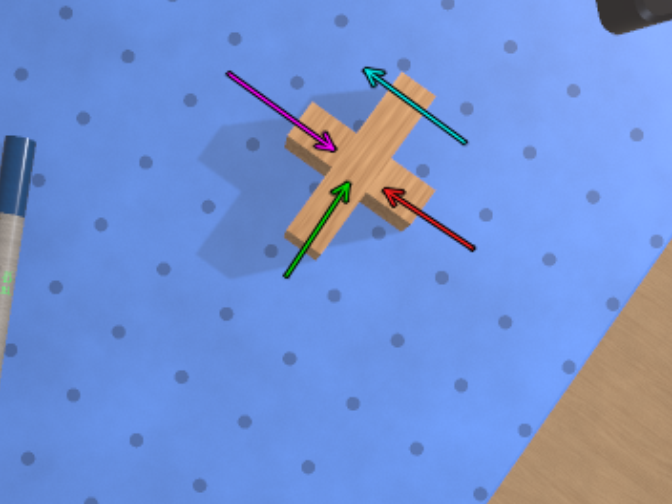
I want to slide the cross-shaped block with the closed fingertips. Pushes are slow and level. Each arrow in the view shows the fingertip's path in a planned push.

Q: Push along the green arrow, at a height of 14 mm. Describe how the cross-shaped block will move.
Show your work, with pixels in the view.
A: The push goes from (286, 275) to (347, 183).
In the view, it goes mostly up.
The center of mass is at (357, 168).
The push's line passes through the center of mass.
Pushing up, through the center of mass, slides it with almost no turn.
Answer: It slides along with almost no turn.
